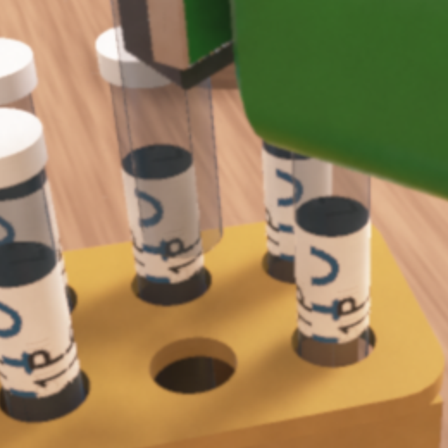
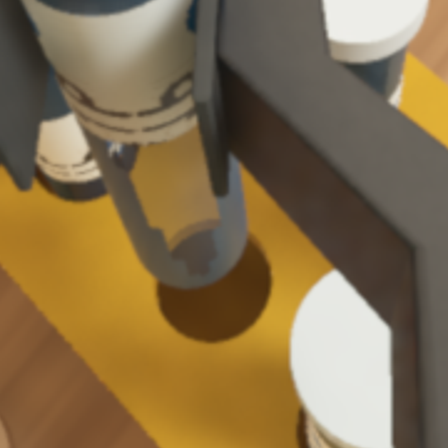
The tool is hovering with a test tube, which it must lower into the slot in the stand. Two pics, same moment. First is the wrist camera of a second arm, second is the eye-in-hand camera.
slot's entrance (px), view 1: (193, 364)
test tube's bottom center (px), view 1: (183, 238)
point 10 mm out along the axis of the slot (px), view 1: (189, 331)
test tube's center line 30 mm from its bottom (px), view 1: (169, 109)
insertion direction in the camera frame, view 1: [-0.02, 0.80, 0.60]
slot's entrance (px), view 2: (212, 279)
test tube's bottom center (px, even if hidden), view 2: (189, 229)
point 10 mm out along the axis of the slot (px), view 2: (208, 264)
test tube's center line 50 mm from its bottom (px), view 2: (151, 97)
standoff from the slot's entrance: 36.2 mm
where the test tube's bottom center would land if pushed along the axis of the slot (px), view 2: (208, 289)
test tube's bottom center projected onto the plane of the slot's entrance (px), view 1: (197, 368)
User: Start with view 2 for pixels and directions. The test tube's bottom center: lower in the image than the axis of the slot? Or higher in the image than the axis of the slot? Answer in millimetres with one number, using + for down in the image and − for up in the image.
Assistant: 1.7
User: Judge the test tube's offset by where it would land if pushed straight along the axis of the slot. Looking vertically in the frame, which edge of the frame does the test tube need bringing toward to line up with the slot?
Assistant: The top edge
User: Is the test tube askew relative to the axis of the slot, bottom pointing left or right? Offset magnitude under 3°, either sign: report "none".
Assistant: none
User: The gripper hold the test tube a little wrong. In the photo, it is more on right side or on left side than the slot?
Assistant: Left side
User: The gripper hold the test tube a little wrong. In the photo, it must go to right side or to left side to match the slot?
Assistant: Right side
